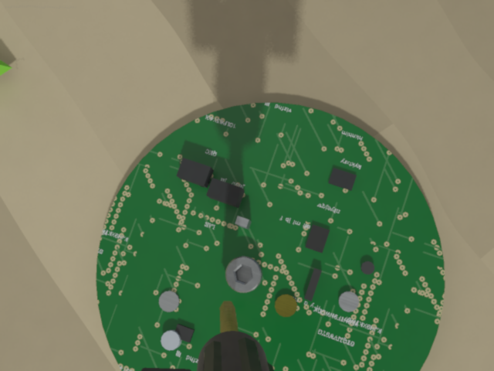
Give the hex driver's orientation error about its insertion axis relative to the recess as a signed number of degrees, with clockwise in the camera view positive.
-18°
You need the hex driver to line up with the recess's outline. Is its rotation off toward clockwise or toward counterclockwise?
It's off toward counterclockwise.
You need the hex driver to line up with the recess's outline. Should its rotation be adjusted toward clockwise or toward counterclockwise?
It should be adjusted toward clockwise.
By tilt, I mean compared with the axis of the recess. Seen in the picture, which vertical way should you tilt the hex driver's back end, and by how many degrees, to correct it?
Up, 11°
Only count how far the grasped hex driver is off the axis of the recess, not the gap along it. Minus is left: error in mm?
-4.5 mm
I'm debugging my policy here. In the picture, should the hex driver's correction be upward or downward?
Upward
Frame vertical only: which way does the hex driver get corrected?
Toward the top
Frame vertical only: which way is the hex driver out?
Toward the bottom
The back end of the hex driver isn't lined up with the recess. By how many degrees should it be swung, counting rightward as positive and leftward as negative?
-9°
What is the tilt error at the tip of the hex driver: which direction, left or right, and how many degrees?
Left, 9°
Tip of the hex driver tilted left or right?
Left
